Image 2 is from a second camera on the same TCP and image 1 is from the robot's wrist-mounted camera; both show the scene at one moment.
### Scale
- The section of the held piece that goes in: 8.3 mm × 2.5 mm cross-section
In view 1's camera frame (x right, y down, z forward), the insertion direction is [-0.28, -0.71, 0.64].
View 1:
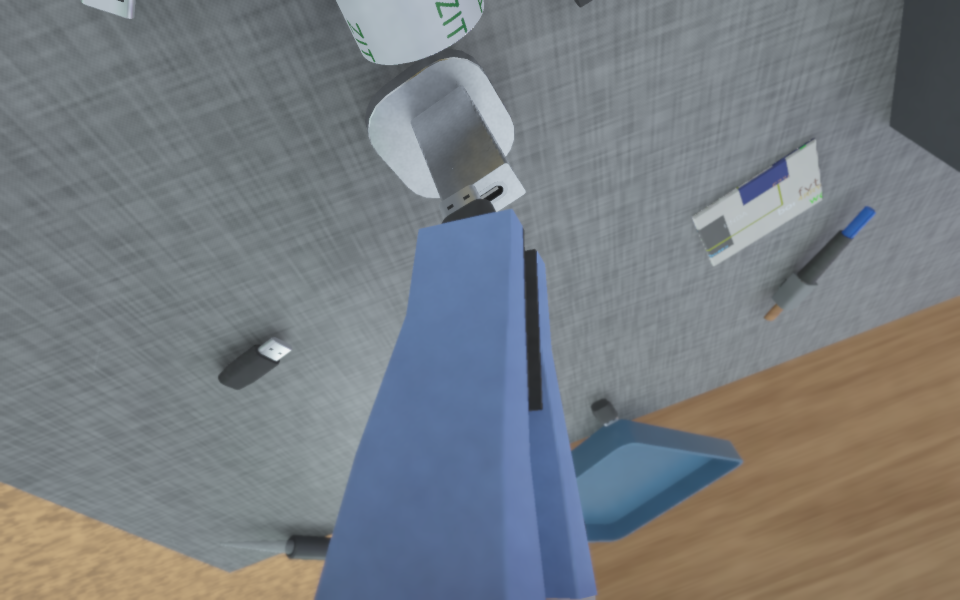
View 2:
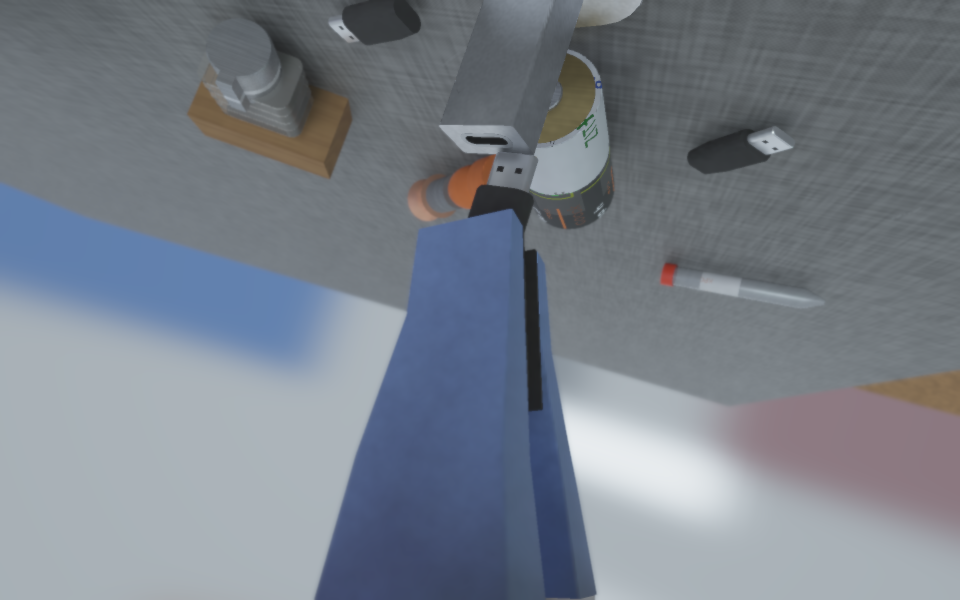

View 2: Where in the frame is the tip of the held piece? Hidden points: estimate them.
(517, 155)
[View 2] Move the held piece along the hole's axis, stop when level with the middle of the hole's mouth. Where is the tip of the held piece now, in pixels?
(517, 154)
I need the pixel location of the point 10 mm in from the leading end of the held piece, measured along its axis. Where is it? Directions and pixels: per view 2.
(501, 208)
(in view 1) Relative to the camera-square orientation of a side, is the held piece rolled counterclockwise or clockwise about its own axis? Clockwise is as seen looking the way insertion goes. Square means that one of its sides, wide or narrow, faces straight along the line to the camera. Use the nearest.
counterclockwise
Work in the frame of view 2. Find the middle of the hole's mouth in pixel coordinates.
(486, 140)
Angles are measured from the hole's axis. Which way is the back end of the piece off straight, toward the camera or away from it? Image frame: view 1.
Toward the camera, by 3°.
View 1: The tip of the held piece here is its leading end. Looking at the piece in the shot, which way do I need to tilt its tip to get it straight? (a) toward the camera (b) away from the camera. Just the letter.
a
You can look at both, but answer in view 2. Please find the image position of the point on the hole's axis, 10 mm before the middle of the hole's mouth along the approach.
(468, 192)
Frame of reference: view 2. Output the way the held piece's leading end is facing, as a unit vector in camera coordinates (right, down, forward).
[0.30, -0.95, 0.10]
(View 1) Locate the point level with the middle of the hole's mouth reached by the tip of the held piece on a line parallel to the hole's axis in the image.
(456, 196)
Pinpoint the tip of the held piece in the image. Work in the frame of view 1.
(457, 197)
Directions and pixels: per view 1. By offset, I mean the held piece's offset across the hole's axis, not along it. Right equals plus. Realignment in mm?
5 mm
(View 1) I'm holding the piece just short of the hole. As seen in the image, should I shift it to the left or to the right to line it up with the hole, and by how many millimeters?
To the right, 5 mm
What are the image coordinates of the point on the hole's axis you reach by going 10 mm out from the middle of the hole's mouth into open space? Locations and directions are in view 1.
(500, 229)
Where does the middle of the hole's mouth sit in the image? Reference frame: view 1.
(485, 198)
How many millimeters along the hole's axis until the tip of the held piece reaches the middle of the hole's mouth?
0 mm
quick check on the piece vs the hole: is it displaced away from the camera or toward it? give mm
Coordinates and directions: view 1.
toward the camera, 4 mm
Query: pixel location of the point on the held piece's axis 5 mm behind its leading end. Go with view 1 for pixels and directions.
(463, 211)
